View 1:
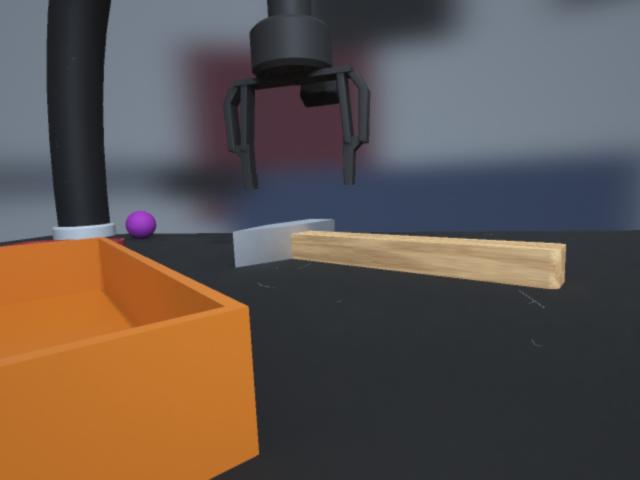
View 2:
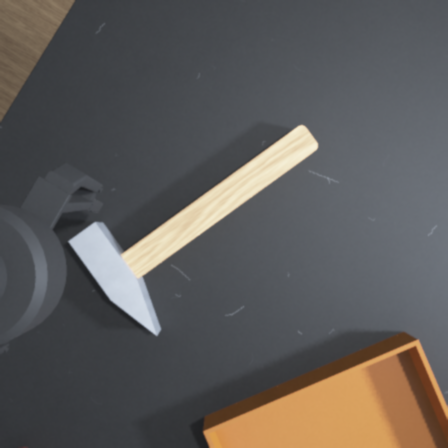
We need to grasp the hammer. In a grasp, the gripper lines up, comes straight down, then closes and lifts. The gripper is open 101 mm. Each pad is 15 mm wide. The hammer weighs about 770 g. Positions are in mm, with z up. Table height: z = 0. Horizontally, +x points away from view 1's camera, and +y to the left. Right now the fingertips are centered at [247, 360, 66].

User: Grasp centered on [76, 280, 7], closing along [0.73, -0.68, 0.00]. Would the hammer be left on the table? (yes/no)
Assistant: yes
